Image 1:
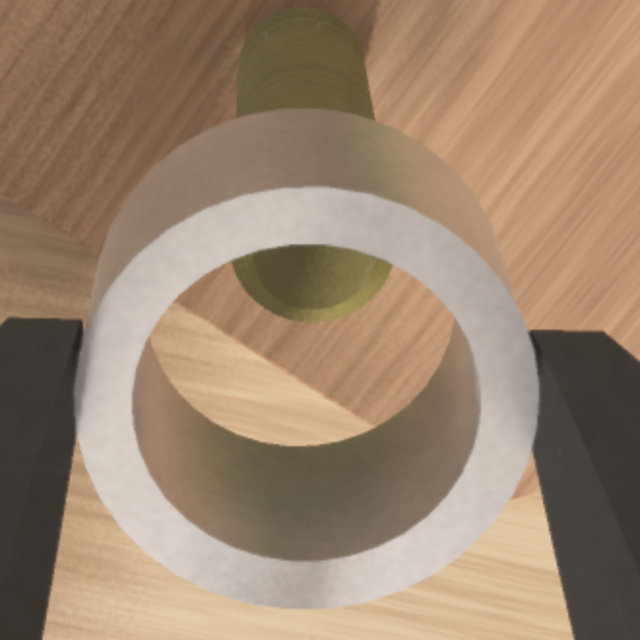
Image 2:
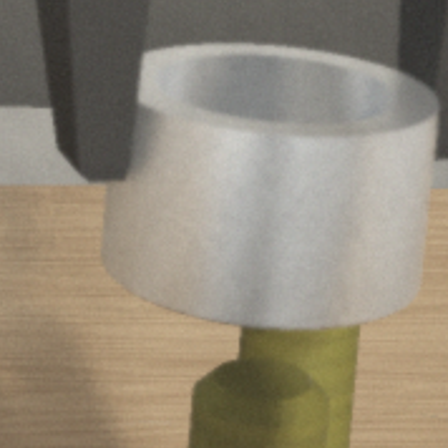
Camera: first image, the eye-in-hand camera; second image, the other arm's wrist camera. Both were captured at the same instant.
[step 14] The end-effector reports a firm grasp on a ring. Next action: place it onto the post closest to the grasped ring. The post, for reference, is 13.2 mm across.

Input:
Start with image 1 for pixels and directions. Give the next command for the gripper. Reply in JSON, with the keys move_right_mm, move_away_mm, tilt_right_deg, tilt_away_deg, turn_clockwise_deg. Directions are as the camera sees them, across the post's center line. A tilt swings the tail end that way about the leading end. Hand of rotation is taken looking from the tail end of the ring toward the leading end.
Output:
{"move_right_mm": 1.2, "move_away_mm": 0.1, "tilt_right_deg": 0, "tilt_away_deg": 0, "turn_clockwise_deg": 0}
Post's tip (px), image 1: (313, 253)
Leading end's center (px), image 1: (300, 306)
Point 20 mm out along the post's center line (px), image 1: (319, 354)
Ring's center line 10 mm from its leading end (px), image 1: (303, 361)
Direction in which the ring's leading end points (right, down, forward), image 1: [0.01, -0.40, 0.92]
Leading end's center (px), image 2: (260, 268)
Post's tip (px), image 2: (262, 378)
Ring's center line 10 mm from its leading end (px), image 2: (268, 166)
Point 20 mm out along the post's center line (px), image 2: (279, 178)
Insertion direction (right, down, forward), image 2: [-0.07, 0.98, 0.19]
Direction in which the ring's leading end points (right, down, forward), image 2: [-0.07, 0.98, 0.18]
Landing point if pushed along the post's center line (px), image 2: (251, 379)
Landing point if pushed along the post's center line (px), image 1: (297, 253)
